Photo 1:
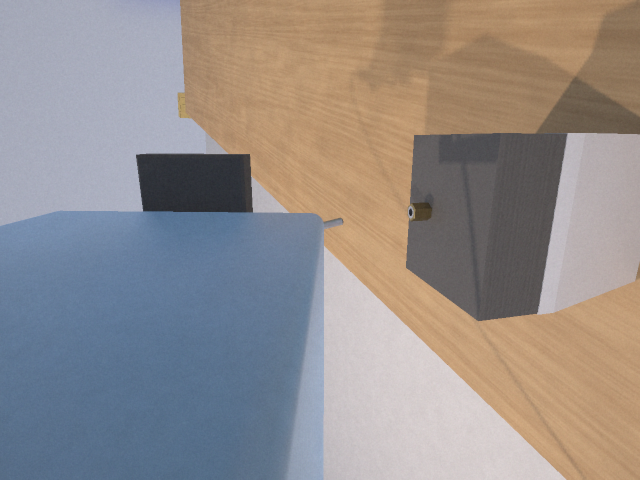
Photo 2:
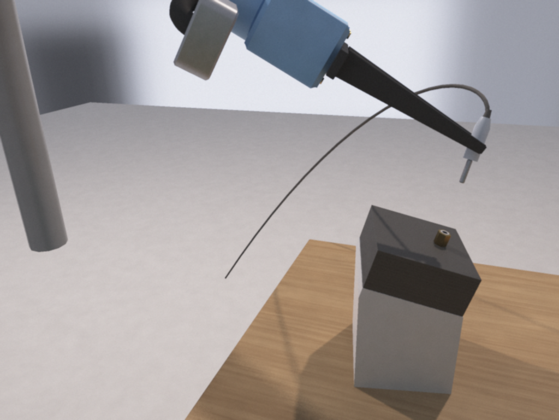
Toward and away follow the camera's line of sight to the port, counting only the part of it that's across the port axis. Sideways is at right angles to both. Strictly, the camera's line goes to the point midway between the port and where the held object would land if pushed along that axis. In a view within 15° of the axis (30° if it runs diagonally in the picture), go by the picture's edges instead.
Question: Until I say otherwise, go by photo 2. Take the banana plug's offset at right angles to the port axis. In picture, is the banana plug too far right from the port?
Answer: No
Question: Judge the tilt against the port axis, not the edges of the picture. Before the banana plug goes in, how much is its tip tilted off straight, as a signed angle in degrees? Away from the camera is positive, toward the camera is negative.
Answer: -11°
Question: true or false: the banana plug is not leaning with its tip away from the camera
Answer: true
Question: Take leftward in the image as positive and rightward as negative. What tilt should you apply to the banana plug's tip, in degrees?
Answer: 3°
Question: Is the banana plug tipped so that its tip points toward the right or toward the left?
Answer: Its tip points toward the right.
